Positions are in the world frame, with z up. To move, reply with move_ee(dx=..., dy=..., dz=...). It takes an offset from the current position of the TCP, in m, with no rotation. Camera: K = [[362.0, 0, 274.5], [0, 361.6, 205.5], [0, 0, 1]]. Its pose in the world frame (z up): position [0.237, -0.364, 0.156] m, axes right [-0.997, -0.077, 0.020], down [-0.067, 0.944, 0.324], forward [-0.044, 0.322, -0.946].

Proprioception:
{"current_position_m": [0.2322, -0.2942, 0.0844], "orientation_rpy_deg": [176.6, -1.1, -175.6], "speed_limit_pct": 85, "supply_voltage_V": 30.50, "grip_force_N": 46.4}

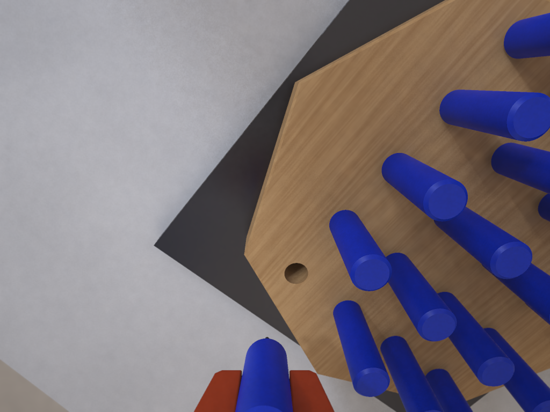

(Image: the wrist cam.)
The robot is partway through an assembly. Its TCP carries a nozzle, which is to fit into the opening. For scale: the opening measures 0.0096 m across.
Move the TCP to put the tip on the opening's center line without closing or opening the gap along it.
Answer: move_ee(dx=-0.0111, dy=-0.0090, dz=0.0000)
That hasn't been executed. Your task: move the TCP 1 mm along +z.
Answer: move_ee(dx=0.0000, dy=0.0000, dz=0.0010)
